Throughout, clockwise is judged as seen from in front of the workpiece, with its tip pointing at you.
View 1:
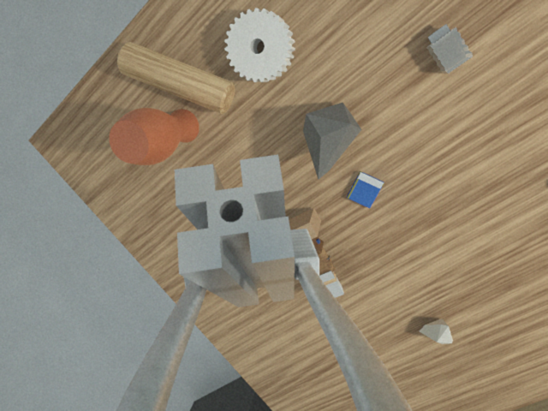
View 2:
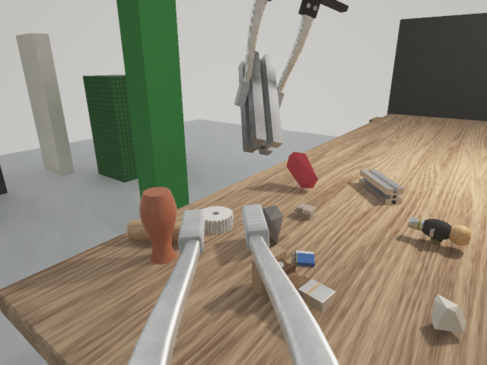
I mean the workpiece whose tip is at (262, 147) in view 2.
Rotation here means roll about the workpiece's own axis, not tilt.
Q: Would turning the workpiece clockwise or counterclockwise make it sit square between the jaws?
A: counterclockwise
